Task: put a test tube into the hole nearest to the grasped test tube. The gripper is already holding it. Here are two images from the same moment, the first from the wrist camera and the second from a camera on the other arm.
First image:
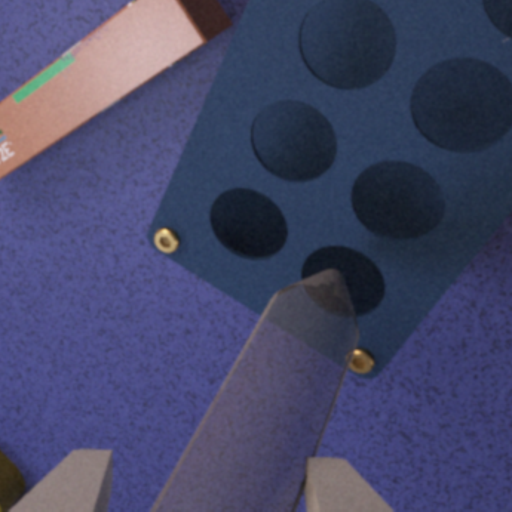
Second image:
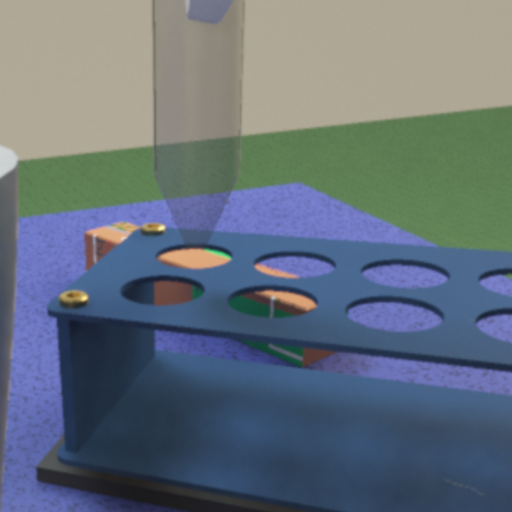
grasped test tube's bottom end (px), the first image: [333, 278]
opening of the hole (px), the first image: [342, 282]
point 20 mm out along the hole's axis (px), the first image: [318, 336]
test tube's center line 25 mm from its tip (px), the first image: [298, 354]
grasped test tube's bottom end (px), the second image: [196, 246]
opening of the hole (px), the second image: [162, 289]
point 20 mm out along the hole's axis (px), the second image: [161, 202]
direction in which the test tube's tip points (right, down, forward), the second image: [0.06, 0.90, 0.44]
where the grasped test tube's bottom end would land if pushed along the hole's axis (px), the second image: [195, 288]
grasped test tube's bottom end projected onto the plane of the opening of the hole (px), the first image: [344, 254]
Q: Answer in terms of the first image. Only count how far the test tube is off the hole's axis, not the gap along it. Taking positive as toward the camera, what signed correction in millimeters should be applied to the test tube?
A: -7 mm
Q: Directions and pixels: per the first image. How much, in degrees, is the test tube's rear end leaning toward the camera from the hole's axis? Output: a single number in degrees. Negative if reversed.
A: 0
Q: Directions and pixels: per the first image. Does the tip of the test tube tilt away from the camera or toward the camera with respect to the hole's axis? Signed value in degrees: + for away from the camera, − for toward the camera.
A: 0
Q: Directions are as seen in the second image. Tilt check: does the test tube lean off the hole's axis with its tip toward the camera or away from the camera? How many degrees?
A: 0°
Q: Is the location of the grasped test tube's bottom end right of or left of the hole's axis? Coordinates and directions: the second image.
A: right
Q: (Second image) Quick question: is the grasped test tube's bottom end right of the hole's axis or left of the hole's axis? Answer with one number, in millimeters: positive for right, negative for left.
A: 7
